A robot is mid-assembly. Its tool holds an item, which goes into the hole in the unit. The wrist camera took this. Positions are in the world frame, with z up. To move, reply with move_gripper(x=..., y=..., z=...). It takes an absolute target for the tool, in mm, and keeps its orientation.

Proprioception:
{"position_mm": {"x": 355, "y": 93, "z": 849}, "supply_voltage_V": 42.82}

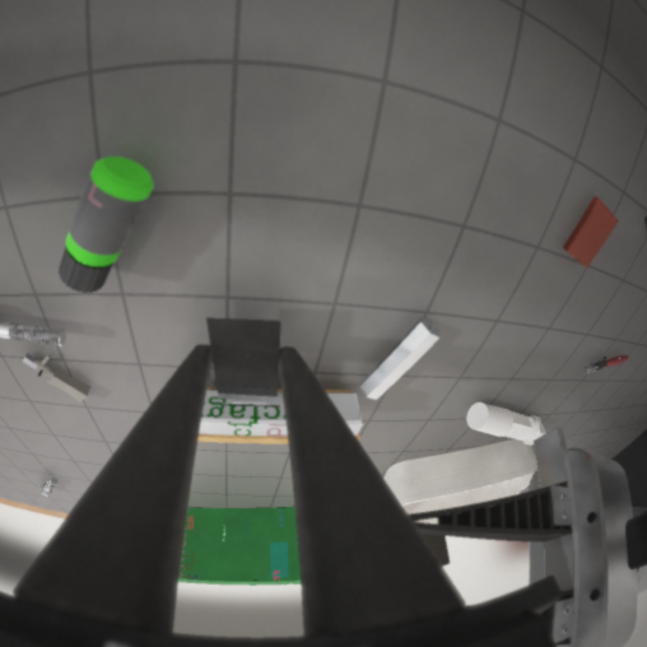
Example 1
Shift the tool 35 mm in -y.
move_gripper(x=355, y=58, z=849)
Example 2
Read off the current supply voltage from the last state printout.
42.82 V
